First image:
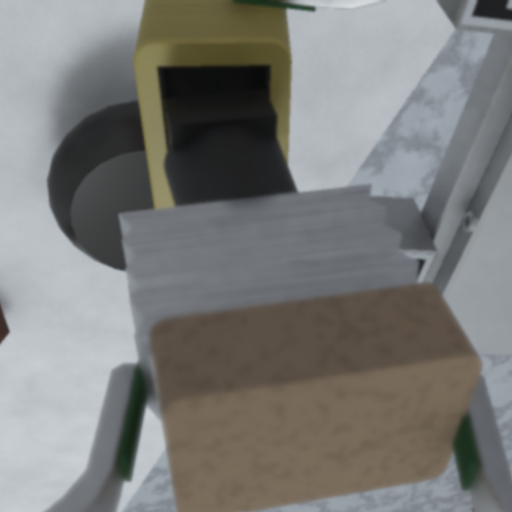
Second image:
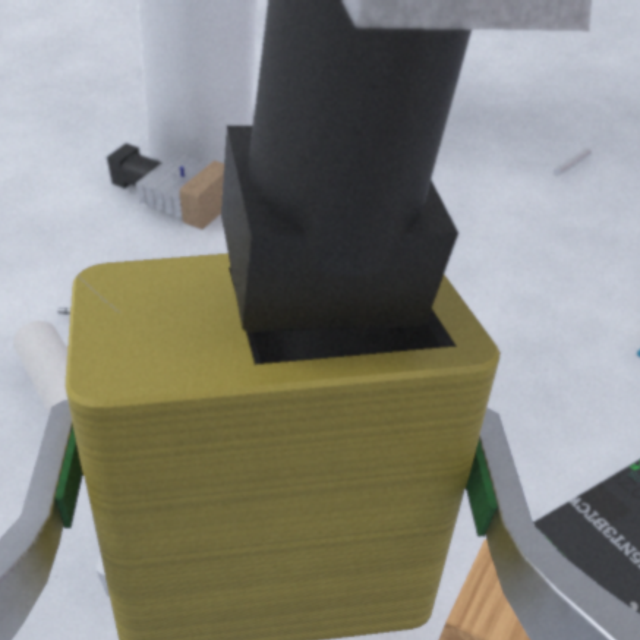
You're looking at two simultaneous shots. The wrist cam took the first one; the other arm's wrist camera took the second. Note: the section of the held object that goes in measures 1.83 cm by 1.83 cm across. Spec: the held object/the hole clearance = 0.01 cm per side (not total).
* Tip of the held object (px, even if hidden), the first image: (216, 140)
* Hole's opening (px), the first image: (216, 119)
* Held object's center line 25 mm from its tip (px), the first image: (240, 212)
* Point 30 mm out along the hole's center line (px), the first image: (213, 216)
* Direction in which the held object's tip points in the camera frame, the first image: [-0.20, -0.74, 0.65]
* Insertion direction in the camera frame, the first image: [-0.01, -0.79, 0.61]
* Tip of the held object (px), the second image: (316, 273)
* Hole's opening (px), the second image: (332, 303)
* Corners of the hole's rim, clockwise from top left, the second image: (236, 270), (391, 257), (445, 342), (262, 359)
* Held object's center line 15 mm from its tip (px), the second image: (342, 136)
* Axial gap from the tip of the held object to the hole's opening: 3.8 mm
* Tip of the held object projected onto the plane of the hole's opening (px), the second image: (314, 304)
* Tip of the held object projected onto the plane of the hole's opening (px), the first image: (216, 129)
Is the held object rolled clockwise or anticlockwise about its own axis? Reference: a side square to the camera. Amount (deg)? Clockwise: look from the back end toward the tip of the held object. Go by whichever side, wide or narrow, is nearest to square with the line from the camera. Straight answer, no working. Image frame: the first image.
15 degrees clockwise
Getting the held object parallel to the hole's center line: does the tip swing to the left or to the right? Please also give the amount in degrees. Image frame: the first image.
10 degrees right
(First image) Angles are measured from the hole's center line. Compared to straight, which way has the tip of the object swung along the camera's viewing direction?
Away from the camera
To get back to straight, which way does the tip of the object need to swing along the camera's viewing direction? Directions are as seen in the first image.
Toward the camera
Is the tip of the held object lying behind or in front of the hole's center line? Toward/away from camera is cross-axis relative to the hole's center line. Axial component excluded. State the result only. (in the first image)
Behind
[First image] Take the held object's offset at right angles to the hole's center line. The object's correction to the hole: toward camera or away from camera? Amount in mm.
Toward camera, 2.0 mm.
